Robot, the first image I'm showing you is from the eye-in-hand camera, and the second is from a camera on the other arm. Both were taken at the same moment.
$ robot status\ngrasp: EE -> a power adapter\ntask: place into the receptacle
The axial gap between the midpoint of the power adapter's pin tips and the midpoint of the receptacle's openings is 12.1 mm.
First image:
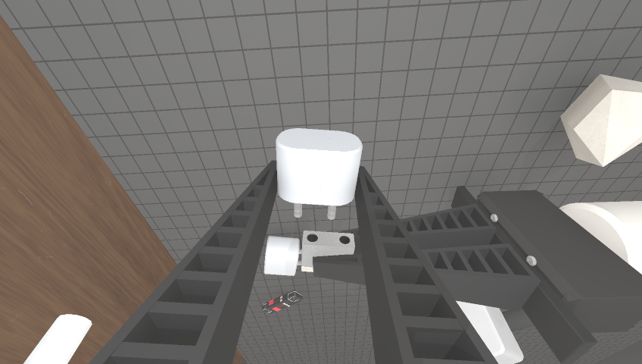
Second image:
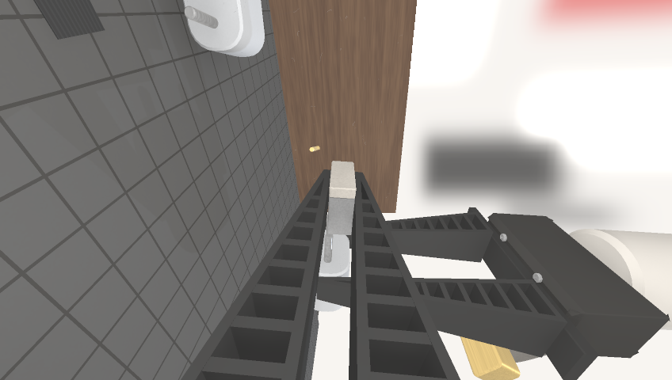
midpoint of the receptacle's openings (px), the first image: (328, 238)
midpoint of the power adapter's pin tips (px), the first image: (314, 216)
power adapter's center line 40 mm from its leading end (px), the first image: (318, 154)
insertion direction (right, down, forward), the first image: [-0.06, 0.83, 0.55]
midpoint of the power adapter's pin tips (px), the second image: (329, 224)
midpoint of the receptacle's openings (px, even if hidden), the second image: (339, 216)
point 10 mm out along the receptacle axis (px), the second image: (338, 231)
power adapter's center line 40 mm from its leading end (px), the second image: (326, 276)
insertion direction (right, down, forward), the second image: [0.06, -0.88, -0.47]
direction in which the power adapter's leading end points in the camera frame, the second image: [0.06, -0.88, -0.47]
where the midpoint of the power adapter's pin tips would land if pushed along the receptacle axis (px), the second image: (330, 206)
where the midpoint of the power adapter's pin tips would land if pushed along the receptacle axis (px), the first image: (313, 232)
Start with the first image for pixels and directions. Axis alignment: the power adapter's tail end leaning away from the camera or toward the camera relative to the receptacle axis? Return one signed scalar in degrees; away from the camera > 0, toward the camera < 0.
0
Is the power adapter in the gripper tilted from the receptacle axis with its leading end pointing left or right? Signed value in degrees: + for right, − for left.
0
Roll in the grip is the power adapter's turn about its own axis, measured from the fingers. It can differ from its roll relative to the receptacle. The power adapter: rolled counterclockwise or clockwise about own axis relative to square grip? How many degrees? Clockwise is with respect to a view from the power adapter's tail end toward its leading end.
0 degrees
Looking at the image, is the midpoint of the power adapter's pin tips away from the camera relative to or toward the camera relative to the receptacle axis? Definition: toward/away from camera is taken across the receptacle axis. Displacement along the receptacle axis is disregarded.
away
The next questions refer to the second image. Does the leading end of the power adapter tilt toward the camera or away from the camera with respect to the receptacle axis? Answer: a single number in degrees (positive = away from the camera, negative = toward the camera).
0
